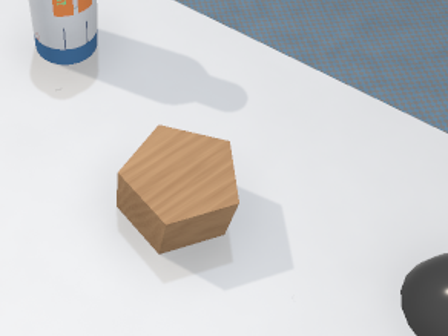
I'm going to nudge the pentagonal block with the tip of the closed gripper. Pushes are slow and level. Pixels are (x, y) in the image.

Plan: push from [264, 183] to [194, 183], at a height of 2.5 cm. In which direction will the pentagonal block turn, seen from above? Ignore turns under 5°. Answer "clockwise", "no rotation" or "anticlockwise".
no rotation
